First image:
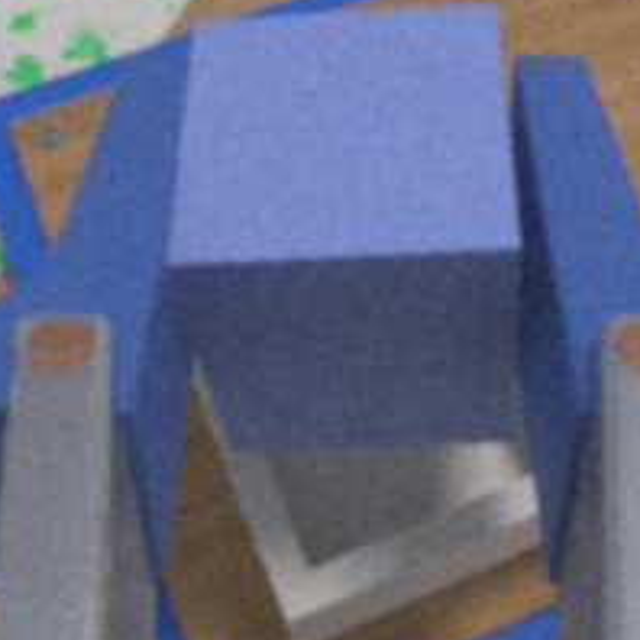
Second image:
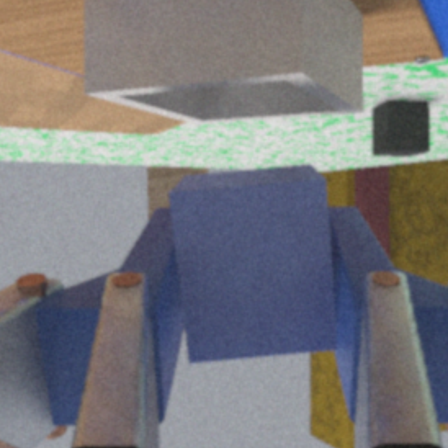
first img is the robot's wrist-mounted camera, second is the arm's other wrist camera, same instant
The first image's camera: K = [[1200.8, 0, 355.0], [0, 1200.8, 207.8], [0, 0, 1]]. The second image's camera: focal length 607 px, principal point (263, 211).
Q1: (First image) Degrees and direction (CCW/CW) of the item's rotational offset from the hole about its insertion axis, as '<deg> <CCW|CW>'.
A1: 23.1 CW

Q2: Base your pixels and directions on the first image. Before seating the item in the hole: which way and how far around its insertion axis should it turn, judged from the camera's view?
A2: counterclockwise 23.1°

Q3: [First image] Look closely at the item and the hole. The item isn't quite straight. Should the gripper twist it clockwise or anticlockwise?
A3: anticlockwise

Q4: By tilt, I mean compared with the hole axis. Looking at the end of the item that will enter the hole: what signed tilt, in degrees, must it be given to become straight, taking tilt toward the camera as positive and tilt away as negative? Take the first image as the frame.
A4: -9.6°

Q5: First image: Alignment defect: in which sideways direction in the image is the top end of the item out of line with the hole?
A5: Left

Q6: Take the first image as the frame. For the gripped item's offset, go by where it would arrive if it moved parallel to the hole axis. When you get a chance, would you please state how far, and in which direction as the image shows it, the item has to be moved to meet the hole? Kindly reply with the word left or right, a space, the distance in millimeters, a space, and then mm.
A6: right 2.1 mm

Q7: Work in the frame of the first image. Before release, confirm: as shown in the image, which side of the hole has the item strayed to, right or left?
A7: Left
